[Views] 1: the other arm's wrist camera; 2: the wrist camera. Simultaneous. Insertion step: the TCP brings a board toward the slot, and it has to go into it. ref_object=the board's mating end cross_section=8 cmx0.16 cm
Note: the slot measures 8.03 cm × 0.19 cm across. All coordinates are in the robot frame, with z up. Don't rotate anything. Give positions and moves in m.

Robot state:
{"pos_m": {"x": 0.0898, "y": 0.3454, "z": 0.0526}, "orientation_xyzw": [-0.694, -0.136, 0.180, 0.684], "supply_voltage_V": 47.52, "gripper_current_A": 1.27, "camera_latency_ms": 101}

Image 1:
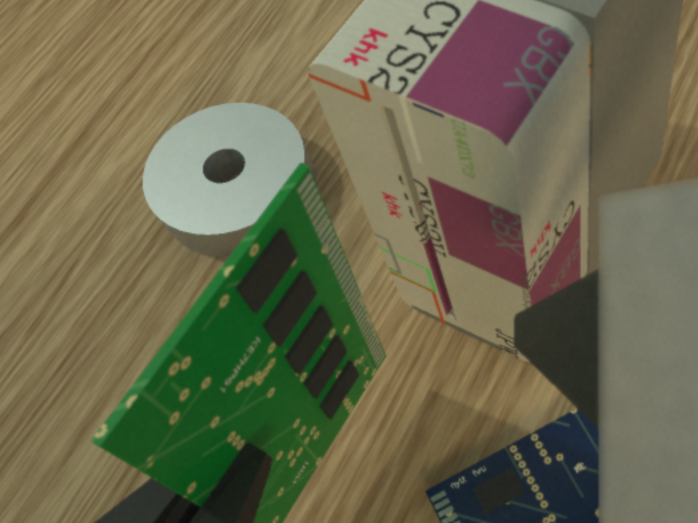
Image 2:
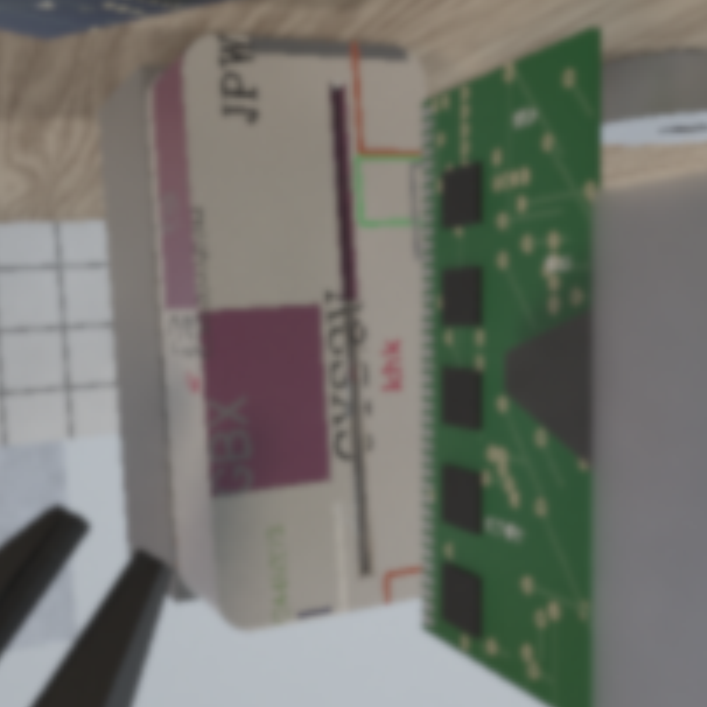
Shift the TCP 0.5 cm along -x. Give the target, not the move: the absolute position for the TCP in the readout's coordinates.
{"x": 0.0848, "y": 0.3454, "z": 0.0526}
